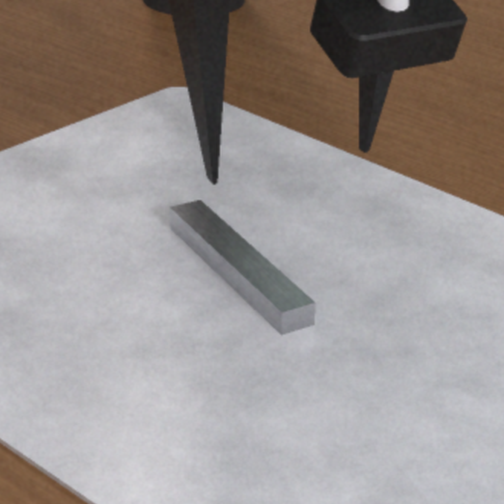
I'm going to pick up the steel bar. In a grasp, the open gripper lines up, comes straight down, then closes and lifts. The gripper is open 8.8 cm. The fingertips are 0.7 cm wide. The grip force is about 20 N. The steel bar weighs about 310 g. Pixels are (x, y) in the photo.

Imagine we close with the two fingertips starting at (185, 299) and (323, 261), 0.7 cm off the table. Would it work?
Yes.
